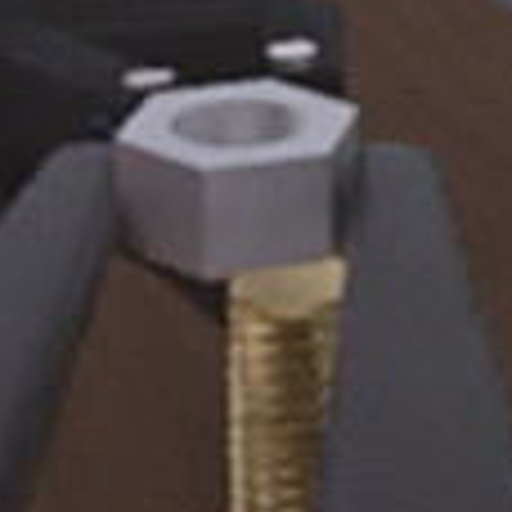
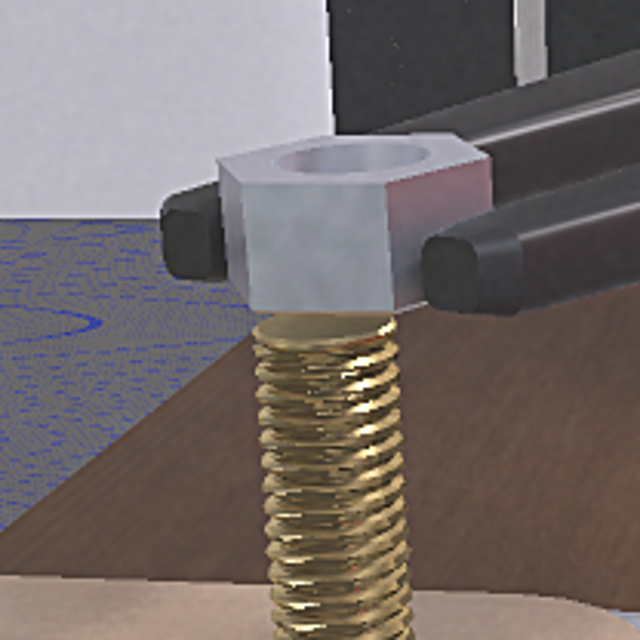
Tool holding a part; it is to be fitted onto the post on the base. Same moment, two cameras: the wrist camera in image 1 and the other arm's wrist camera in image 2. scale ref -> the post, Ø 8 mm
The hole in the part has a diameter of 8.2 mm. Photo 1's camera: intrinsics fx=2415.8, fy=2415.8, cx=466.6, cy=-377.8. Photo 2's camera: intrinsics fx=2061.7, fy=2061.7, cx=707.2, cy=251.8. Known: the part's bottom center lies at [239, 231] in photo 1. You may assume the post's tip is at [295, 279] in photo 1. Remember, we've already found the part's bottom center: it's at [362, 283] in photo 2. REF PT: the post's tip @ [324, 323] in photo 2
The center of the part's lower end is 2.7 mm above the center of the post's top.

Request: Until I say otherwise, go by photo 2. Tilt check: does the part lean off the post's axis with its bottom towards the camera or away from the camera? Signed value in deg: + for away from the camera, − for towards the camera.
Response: +1

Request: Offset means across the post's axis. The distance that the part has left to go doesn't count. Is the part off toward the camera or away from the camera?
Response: toward the camera

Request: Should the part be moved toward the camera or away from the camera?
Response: away from the camera

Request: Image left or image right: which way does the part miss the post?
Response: Image right
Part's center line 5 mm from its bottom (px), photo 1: [238, 151]
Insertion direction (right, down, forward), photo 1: [0.00, 0.98, 0.18]
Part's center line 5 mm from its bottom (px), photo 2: [354, 191]
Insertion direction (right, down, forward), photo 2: [0.02, 0.98, 0.22]
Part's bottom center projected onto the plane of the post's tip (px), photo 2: [364, 332]
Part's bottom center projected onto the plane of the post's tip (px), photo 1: [240, 273]
